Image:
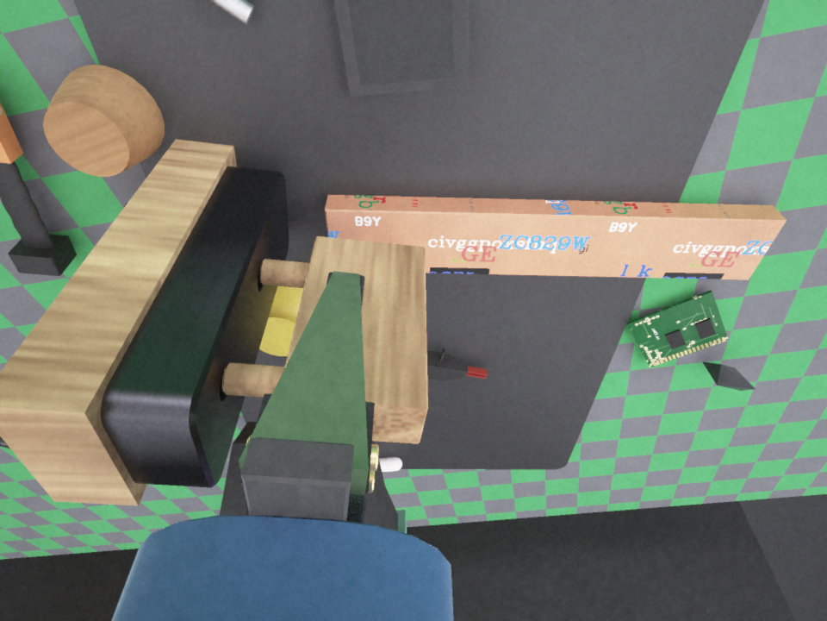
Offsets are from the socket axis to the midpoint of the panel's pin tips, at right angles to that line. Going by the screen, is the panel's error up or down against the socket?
The error is up on the screen.
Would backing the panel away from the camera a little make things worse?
No
